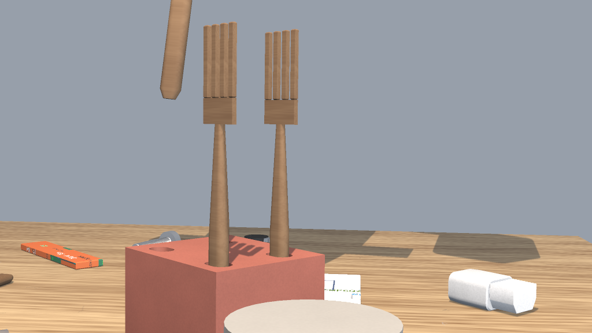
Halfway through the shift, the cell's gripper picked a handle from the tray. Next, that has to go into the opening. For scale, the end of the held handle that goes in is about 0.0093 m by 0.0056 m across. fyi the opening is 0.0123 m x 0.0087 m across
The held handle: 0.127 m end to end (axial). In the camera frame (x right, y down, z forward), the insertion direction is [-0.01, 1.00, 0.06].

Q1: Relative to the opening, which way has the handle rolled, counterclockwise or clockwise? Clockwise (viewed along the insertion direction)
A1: counterclockwise
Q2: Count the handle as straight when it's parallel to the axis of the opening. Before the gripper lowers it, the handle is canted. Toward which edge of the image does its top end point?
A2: Right
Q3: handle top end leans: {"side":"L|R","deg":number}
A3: {"side":"R","deg":7}
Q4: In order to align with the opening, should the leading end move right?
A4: no
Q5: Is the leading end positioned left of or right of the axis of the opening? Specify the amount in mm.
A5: right, 3.1 mm
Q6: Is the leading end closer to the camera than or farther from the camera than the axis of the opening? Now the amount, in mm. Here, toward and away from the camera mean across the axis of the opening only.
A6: Hard to tell from this view: somewhere between 1.0 mm closer and 9.0 mm farther. I'd look again from closer, or from another side.
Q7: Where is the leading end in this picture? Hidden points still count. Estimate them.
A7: (169, 98)
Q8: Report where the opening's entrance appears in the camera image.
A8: (161, 249)
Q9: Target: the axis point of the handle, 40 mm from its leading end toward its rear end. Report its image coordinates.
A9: (180, 5)
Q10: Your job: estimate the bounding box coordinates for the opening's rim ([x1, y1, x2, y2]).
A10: [149, 246, 174, 251]
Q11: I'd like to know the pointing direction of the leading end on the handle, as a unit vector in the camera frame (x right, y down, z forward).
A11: [-0.12, 0.99, -0.01]
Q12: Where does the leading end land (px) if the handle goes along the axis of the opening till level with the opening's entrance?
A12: (169, 247)
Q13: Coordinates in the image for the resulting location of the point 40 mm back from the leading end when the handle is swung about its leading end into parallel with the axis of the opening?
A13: (169, 4)
